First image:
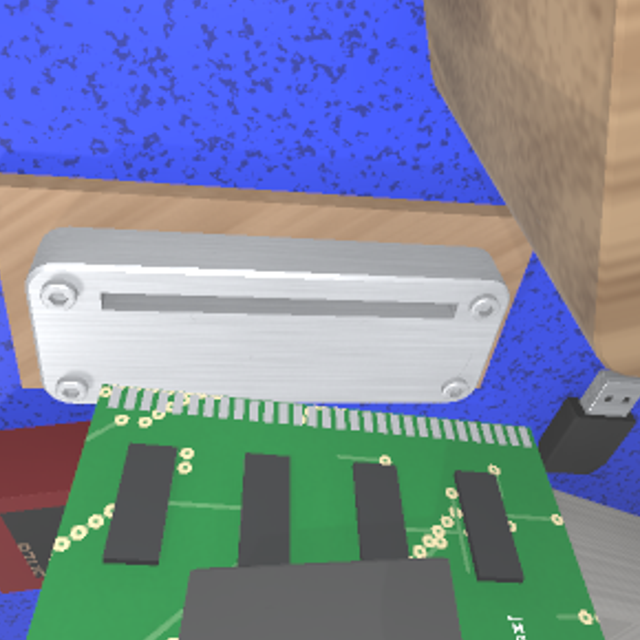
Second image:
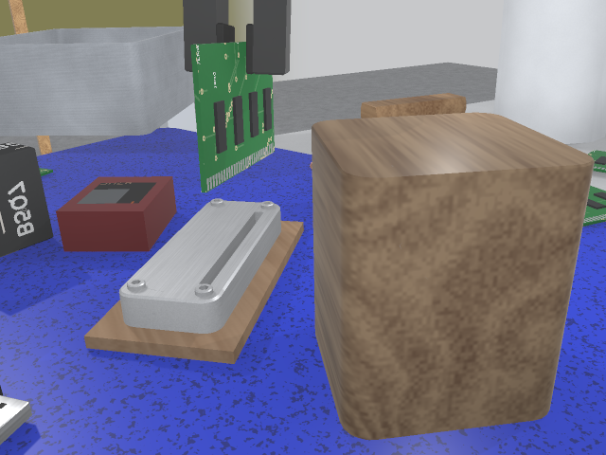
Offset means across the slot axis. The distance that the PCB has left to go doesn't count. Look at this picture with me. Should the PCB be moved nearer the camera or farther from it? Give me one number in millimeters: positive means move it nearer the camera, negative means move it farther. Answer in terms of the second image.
-5.0 mm
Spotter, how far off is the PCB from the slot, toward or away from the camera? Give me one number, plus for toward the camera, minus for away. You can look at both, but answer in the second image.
+5.0 mm
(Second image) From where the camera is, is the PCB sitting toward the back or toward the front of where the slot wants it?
front
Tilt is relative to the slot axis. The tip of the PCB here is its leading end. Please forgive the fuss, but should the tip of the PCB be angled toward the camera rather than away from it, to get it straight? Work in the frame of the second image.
No
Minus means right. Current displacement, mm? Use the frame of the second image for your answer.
-4.5 mm
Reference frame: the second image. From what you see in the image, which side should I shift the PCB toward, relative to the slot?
The left
